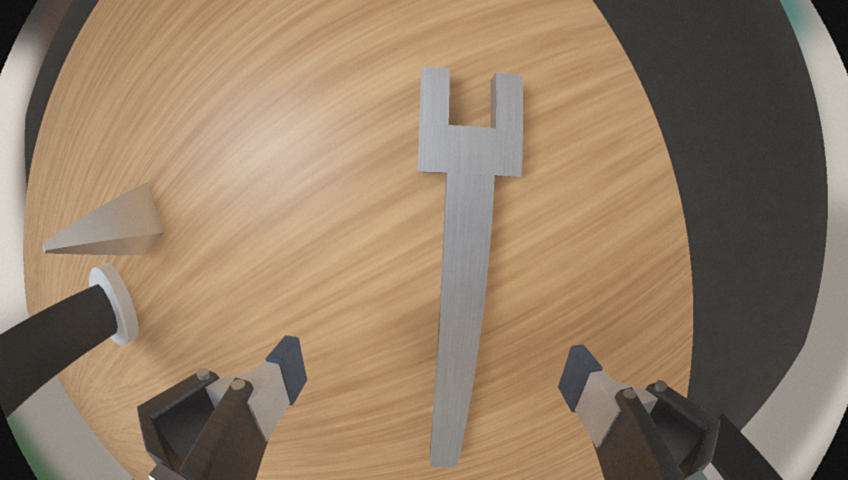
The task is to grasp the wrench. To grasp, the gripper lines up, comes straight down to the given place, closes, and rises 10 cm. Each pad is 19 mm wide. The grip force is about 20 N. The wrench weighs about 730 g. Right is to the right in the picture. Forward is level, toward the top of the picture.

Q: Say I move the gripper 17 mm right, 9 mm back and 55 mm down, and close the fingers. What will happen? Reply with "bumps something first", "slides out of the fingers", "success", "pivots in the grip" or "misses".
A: success

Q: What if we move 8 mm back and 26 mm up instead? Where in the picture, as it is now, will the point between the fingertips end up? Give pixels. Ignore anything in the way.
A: (436, 439)

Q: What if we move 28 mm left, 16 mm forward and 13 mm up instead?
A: (347, 355)

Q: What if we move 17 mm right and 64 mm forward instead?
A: (494, 195)

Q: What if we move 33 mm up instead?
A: (437, 442)

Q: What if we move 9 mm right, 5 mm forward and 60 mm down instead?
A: (450, 296)

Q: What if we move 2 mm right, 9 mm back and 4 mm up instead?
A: (442, 396)

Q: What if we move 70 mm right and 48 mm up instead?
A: (664, 435)
